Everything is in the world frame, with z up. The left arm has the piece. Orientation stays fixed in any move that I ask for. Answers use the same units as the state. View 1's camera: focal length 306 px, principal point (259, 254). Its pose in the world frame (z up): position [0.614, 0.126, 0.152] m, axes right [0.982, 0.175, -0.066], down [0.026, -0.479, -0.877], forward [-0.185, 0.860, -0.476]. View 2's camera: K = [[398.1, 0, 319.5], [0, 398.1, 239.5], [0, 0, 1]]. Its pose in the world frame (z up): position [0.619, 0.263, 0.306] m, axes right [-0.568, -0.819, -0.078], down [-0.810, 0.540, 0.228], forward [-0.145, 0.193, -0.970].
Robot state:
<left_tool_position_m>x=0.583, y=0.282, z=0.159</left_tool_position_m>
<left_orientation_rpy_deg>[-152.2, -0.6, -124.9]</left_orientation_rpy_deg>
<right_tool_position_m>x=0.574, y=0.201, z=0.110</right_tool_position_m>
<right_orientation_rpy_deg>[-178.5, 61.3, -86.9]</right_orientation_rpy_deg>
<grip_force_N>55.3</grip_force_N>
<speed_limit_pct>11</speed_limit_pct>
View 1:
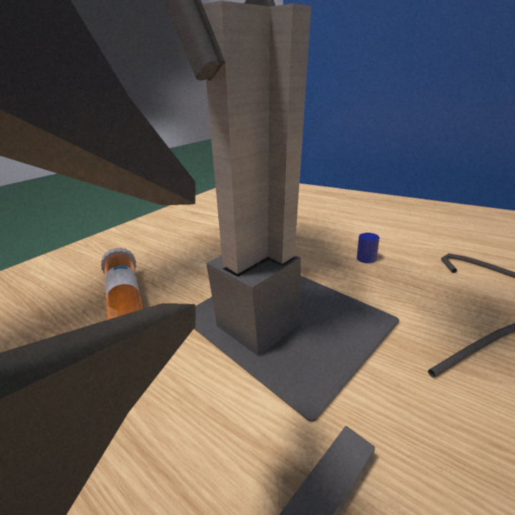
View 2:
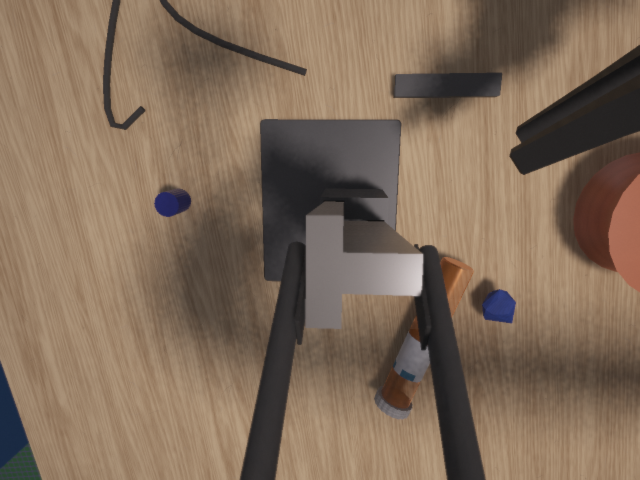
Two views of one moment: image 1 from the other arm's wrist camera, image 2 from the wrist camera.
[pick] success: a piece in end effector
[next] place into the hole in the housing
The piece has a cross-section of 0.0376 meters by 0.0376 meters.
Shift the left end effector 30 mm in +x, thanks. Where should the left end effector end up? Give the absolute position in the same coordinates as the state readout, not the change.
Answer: x=0.613, y=0.282, z=0.159
